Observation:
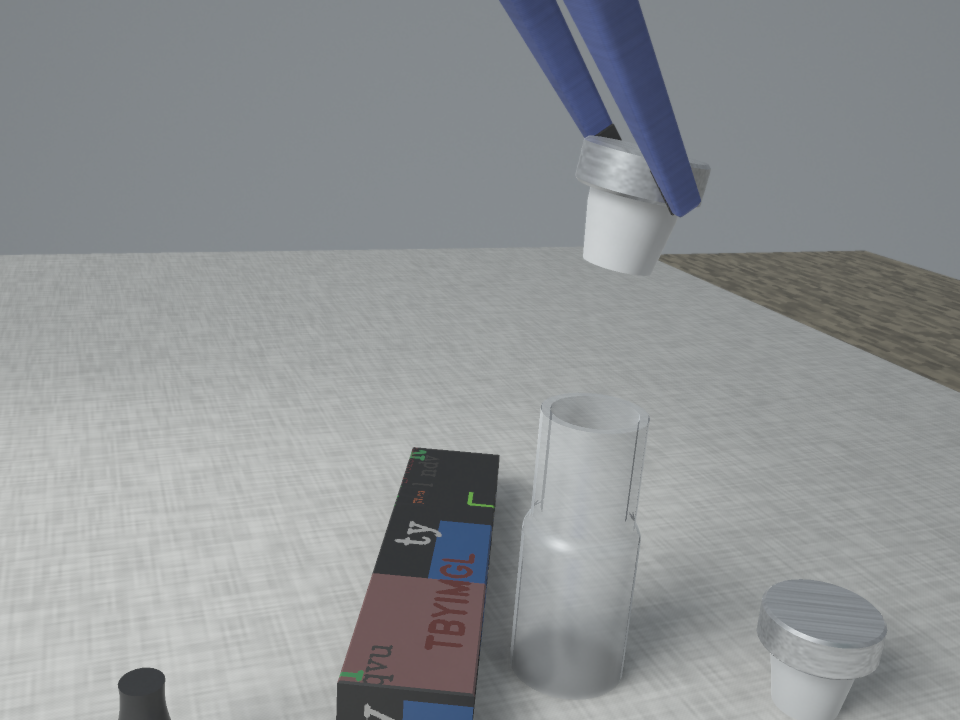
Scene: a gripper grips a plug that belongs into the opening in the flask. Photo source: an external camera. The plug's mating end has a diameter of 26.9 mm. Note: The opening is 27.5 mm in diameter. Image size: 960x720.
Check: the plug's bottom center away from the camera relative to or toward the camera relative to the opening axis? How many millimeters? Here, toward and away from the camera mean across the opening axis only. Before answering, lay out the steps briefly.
Bottom at (617, 265), opening at (595, 412)
Gap along the axis ≈ 44.4 mm
Pushed straight in, it lands at (600, 402)
Its miss has a component of 10.5 px away from the camera
Scale that way ≈ 1.14 px/mm
Offset = 10.5 / 1.14 = 9.2 mm
Answer: Away, 9.2 mm
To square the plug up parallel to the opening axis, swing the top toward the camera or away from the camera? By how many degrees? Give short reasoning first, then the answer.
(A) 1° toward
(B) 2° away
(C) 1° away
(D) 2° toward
If it were straight, the plug would be seen about 78° from end-on
It's seen about 80° from end-on
Its top leans 80 - 78 = 2° away from the camera, so its bottom points toward the camera
Answer: D
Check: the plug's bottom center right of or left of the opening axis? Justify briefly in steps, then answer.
Bottom at (617, 265), opening at (595, 412)
Gap along the axis ≈ 44.4 mm
Pushed straight in, it lands at (600, 402)
Its miss has a component of 4.6 px right
Scale that way ≈ 3.24 px/mm
Offset = 4.6 / 3.24 = 1.4 mm
Answer: Right
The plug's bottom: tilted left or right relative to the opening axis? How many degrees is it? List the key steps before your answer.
Bottom at (617, 265)
30 mm back along its center line: (643, 166)
If it were straight, that would be at (629, 164)
The difference has a component of 14.9 px right
At about 3.46 px/mm, that's 14.9 / 3.46 = 4.3 mm
Its top leans asin(4.3 / 30) = 8° that way, so its bottom points left
Answer: Left, 8°
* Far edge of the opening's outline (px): (597, 396)
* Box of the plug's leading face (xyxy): [583, 254, 651, 275]
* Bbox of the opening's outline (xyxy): [550, 396, 639, 429]
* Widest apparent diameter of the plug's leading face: 70 px
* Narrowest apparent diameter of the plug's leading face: 12 px
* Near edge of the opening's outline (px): (593, 428)
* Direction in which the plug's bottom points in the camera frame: [-0.22, 0.93, 0.30]
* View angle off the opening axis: 69°
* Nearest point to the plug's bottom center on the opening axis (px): (611, 271)
